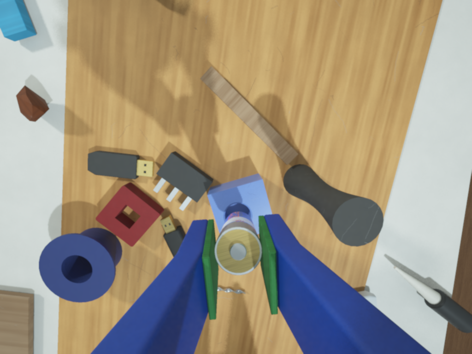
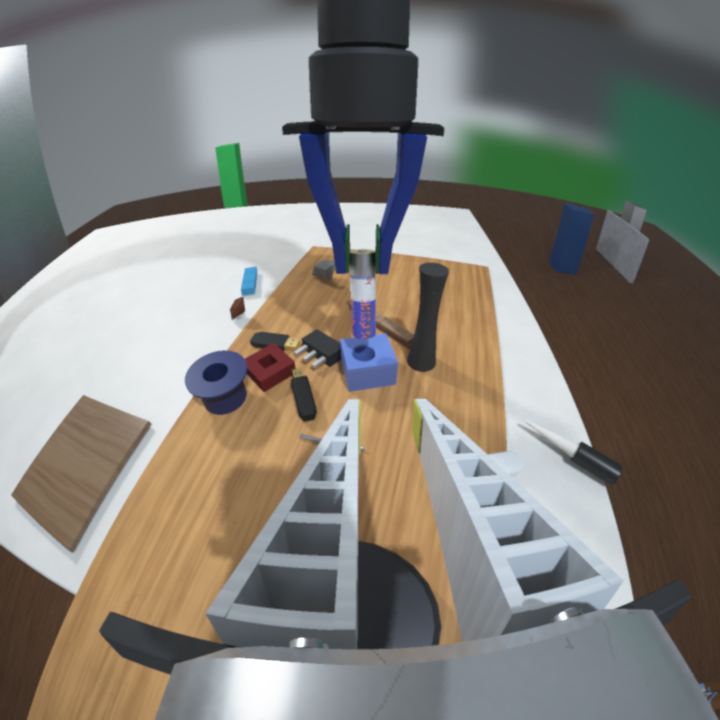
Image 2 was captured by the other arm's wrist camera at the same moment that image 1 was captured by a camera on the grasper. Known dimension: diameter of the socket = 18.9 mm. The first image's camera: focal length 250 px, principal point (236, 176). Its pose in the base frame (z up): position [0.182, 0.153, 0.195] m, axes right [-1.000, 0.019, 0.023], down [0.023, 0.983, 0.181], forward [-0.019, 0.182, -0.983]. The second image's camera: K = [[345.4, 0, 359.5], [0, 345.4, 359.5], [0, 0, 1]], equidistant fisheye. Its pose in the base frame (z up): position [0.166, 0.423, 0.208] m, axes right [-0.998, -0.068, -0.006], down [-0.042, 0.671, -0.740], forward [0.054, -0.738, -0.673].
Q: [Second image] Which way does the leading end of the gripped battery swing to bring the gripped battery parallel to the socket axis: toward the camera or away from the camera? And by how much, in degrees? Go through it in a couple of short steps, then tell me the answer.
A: Leading end at (364, 334)
50 mm back along its center line: (362, 271)
If it were straight, that would be at (364, 277)
The difference has a component of 7.6 px away from the camera
At about 0.66 px/mm, that's 7.6 / 0.66 = 11.5 mm
Its tail end leans asin(11.5 / 50) = 13° that way, so its leading end points toward the camera
Answer: 13° away

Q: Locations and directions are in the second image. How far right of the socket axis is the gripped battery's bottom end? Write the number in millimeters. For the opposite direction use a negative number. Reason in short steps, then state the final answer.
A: Leading end at (364, 334), socket at (364, 352)
Gap along the axis ≈ 18.6 mm
Pushed straight in, it lands at (364, 352)
Its miss has a component of 0.0 px right
Scale that way ≈ 1.24 px/mm
Offset = 0.0 / 1.24 = 0.0 mm
Answer: 0.0
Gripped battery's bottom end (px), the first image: (238, 225)
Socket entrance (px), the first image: (237, 216)
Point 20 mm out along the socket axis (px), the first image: (238, 226)
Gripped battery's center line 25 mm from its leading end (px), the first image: (238, 232)
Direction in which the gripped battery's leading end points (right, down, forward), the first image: [0.02, 0.05, 1.00]
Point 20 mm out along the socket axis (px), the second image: (364, 333)
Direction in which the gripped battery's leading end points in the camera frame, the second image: [0.02, 0.87, 0.48]
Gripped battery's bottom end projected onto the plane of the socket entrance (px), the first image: (237, 216)
